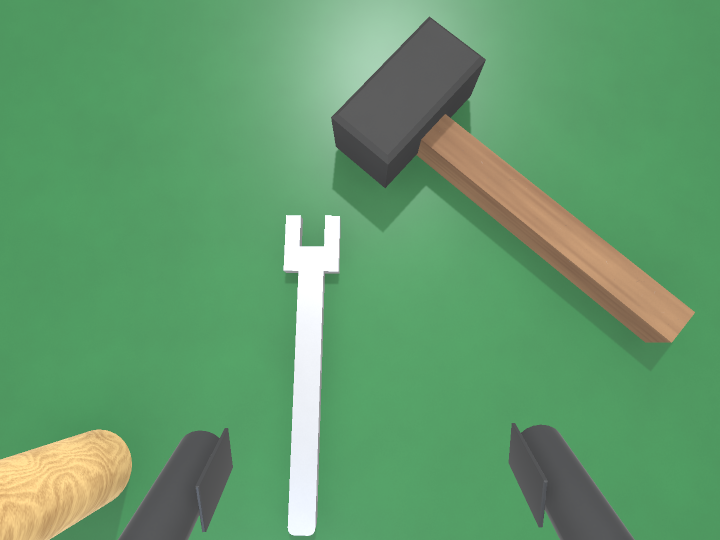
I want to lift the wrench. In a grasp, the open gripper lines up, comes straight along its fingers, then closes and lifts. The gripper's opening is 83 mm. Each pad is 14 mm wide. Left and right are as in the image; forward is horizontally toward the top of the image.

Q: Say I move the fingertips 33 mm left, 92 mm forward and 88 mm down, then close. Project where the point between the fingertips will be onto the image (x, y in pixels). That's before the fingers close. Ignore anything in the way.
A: [306, 226]

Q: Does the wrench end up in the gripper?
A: No.

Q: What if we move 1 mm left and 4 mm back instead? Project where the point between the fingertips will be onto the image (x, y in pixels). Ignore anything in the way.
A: [365, 460]

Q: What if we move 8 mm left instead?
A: [343, 445]

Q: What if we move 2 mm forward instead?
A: [369, 438]

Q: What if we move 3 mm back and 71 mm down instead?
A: [369, 415]
